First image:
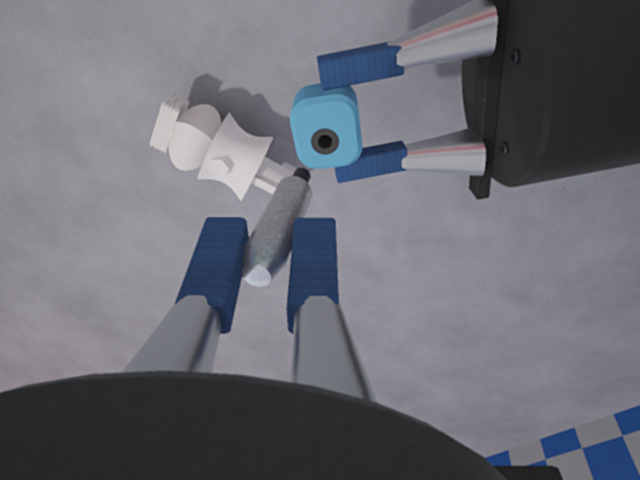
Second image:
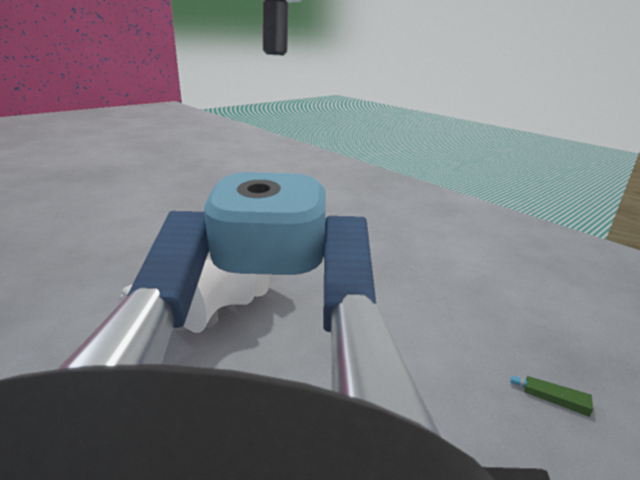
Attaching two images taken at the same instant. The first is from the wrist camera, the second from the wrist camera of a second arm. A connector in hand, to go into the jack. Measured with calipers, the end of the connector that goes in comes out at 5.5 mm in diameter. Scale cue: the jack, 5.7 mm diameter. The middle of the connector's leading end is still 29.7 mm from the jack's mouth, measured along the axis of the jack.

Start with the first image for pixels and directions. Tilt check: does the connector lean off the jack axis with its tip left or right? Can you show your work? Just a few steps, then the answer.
Tip at (302, 173)
30 mm back along its center line: (276, 230)
If it were straight, that would be at (295, 231)
The difference has a component of 19.3 px left
At about 3.83 px/mm, that's 19.3 / 3.83 = 5.0 mm
Its rear end leans asin(5.0 / 30) = 10° that way, so its tip points right
Answer: Right
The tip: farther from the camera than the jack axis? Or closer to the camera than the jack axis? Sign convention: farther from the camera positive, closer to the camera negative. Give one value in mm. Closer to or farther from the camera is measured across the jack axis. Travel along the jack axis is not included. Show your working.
The first image: tip at (302, 173), jack at (325, 141)
The second image: tip at (275, 55), jack at (258, 188)
Let g be the gap along the axis, d the offset away from the first image's camera, and s the offset to the right in the first image
s ≈ -6.7 mm
In the first image it looks 10.2 mm out along the axis: 0.44 g + 0.9 d + 0.04 s = 10.2
In the second image it looks 29.0 mm out along the axis: 0.9 g + 0.17 d - 0.39 s = 29.0
Solving: g = 29.9 mm, d = -3.0 mm
Answer: -3.0
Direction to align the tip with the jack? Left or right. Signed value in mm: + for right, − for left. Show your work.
Tip at (302, 173), jack at (325, 141)
Gap along the axis ≈ 29.7 mm
Pushed straight in, it lands at (307, 133)
Its miss has a component of 17.9 px left
Scale that way ≈ 2.68 px/mm
Offset = 17.9 / 2.68 = 6.7 mm
Answer: 6.7
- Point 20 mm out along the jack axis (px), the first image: (323, 168)
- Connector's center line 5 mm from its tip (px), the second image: (275, 30)
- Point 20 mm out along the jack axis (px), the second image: (254, 106)
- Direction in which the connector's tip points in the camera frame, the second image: [-0.06, 0.92, 0.39]
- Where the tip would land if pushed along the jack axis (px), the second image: (278, 179)
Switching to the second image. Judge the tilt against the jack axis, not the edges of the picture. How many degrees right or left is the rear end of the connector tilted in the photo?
3° right.
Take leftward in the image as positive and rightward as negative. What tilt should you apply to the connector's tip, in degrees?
-3°
